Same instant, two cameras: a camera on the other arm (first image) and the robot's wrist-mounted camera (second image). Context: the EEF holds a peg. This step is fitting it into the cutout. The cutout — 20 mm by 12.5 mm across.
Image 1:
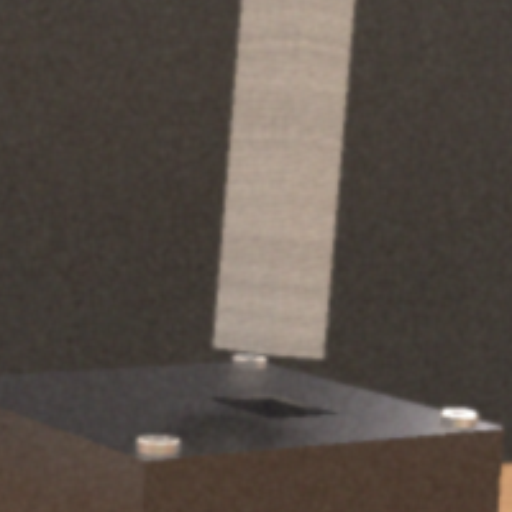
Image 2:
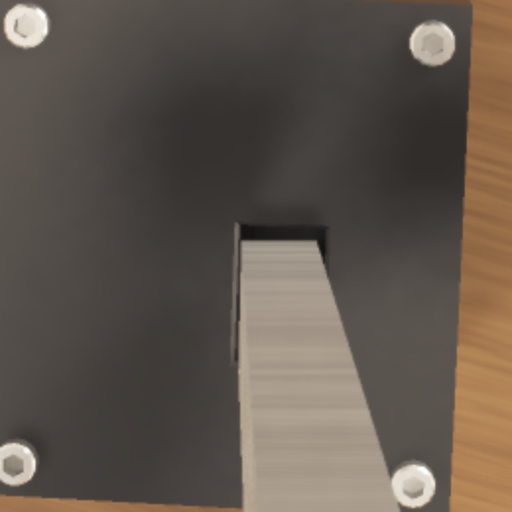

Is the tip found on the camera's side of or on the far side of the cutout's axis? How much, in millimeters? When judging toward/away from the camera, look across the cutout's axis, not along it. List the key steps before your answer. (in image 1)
Image 1: tip at (267, 352), cutout at (271, 405)
Image 2: tip at (277, 306), cutout at (279, 296)
Let g be the gap along the axis, d the offset away from image 1's camera, and s the offset to the right in image 1
s ≈ -0.9 mm
In image 1 it looks 9.1 mm out along the axis: 0.98 g + 0.17 d = 9.1
In image 2 it looks 1.3 mm out along the axis: 0.35 g - 0.84 d + 0.42 s = 1.3
Solving: g = 9.0 mm, d = 1.7 mm
So: 1.7 mm to the far side
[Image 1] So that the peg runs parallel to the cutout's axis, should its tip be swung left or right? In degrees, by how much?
3 degrees right
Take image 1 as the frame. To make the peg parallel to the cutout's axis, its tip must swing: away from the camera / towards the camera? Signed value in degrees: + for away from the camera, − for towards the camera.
7
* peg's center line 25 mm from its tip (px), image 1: (280, 205)
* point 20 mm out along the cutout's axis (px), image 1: (275, 289)
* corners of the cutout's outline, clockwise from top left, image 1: (208, 398), (269, 394), (335, 413), (273, 418)
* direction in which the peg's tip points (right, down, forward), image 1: [-0.10, 0.99, 0.07]
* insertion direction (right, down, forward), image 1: [-0.07, 0.98, 0.20]
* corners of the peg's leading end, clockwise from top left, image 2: (241, 241), (316, 241), (313, 372), (238, 372)
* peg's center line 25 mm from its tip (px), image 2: (287, 370)
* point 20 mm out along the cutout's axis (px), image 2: (270, 352)
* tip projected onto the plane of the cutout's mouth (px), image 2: (281, 283)
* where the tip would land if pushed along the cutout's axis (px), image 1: (265, 404)
